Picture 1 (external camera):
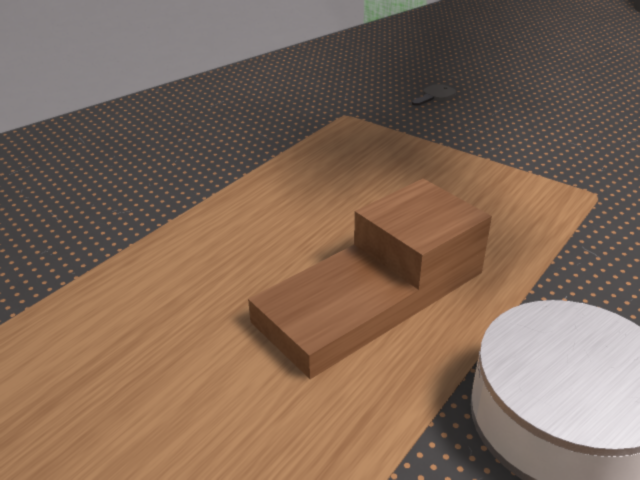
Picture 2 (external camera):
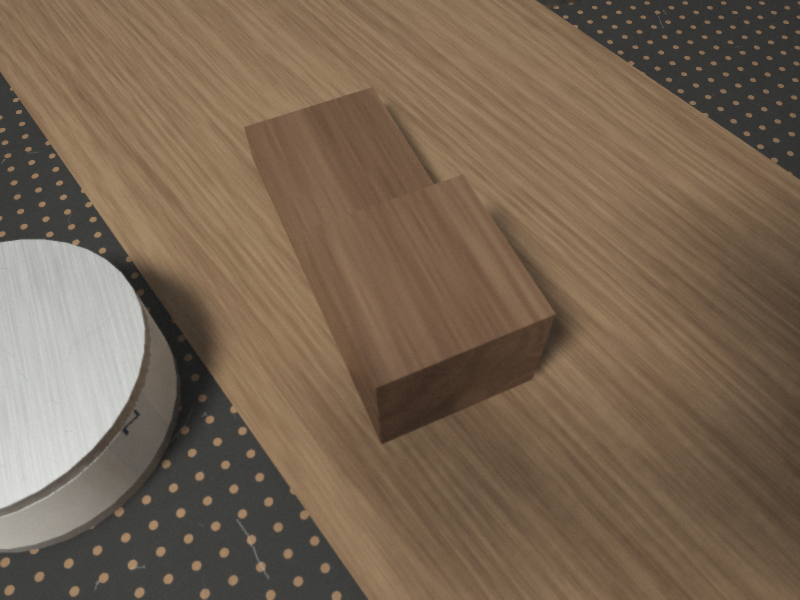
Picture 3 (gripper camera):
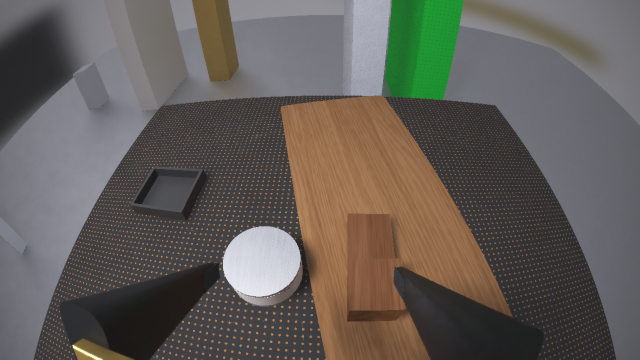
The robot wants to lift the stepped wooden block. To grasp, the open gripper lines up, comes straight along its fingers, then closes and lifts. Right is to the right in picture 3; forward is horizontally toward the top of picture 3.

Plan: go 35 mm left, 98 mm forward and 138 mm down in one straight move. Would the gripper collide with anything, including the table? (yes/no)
yes
